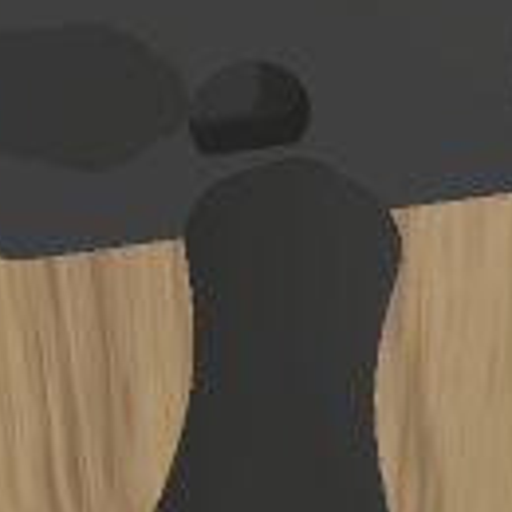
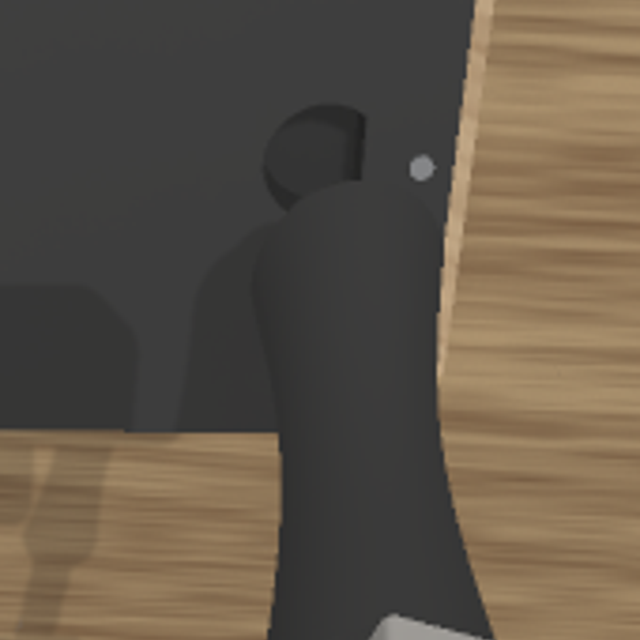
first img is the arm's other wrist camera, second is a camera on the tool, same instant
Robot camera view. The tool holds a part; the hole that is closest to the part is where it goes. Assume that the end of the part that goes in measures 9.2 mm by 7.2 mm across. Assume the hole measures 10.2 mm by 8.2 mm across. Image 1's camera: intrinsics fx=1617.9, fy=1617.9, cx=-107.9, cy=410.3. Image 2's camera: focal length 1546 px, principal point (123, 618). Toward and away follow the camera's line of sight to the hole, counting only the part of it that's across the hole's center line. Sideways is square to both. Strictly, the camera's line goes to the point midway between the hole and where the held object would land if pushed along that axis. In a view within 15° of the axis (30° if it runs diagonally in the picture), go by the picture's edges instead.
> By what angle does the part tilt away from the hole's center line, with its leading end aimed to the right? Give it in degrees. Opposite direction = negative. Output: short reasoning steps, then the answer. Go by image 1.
Leading end at (293, 209)
30 mm back along its center line: (279, 432)
If it were straight, that would be at (360, 439)
The difference has a component of 76.5 px to the left
At about 16.67 px/mm, that's 76.5 / 16.67 = 4.6 mm
Its tail end leans asin(4.6 / 30) = 9° that way, so its leading end points to the right
Answer: 9
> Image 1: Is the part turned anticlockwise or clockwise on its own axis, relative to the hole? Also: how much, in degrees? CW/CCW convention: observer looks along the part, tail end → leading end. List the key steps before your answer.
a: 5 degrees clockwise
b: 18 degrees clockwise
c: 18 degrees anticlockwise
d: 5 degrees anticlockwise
Across its leading end, its midline runs from (237, 197) to (350, 222)
Matched to the hole, that would run from (236, 213) to (352, 206)
So it's rolled about 18° clockwise
Answer: b
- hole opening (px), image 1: (248, 118)
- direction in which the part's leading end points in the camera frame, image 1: [0.23, -0.56, 0.80]
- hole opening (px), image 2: (325, 166)
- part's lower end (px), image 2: (342, 232)
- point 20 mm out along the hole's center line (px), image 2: (346, 264)
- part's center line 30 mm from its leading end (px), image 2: (363, 499)
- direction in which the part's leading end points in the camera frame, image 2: [0.06, -0.72, 0.69]
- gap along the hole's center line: 17.4 mm
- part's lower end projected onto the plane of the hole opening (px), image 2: (324, 149)
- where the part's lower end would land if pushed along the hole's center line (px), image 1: (265, 114)
